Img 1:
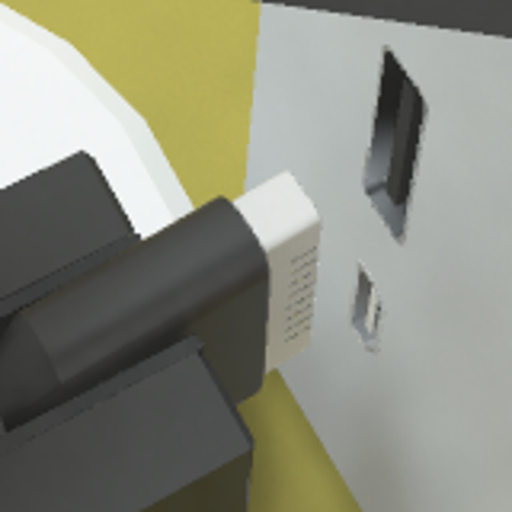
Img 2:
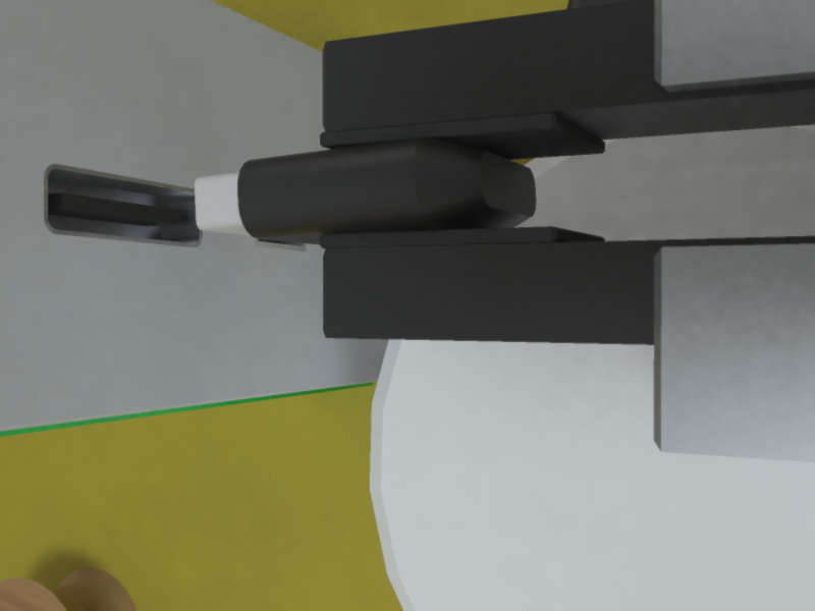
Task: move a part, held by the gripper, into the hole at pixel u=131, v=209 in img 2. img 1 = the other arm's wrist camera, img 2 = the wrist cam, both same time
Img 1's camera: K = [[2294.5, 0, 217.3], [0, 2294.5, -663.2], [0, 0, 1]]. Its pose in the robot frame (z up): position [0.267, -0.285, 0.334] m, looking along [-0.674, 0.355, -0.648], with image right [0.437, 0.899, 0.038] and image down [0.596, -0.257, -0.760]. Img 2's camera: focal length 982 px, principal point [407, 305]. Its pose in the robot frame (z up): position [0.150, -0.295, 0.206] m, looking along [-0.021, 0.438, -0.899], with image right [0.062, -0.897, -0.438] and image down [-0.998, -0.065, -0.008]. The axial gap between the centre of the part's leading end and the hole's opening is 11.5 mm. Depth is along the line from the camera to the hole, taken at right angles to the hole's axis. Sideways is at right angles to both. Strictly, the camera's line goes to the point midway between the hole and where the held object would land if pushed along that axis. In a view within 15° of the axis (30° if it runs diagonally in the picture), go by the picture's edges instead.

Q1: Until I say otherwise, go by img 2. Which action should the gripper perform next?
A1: Tilt the part's back end 2 deg toward the bottom of the picture, pivoting on its leading end. Shift the part 1.5 mm toward the top of the picture and 13.6 mm toward the viewer. Then push it straight in.
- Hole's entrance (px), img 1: [393, 147]
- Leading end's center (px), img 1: [299, 259]
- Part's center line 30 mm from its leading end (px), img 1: [67, 399]
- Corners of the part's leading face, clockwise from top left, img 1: [287, 165], [323, 216], [311, 348], [277, 298]
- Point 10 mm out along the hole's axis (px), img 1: [317, 188]
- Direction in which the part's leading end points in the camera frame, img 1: [0.84, -0.33, 0.42]
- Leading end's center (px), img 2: [257, 212]
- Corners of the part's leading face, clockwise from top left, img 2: [192, 176], [308, 197], [310, 241], [195, 230]
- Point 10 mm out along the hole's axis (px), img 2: [189, 205]
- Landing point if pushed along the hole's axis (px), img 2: [193, 215]
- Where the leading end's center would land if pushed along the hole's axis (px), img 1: [384, 213]
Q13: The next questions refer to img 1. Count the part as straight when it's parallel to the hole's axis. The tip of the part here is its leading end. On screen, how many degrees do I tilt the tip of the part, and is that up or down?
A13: 2°, down
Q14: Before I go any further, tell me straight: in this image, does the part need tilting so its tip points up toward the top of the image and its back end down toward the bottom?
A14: No
